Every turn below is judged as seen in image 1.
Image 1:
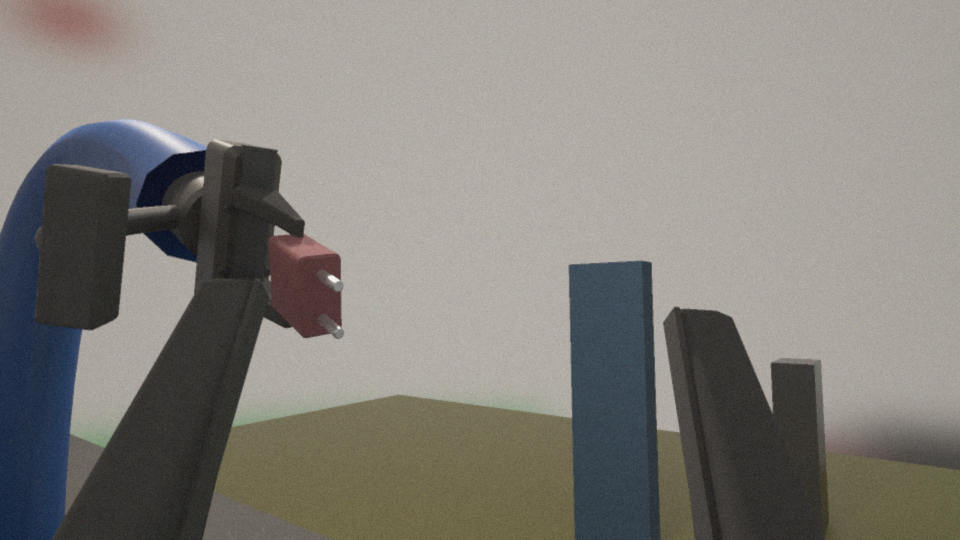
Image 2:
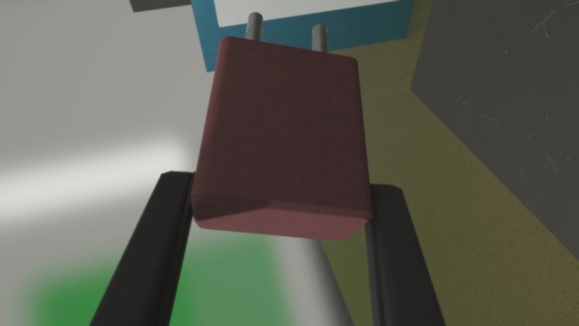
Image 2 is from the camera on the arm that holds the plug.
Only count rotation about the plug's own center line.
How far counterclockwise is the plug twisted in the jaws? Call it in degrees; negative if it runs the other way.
8
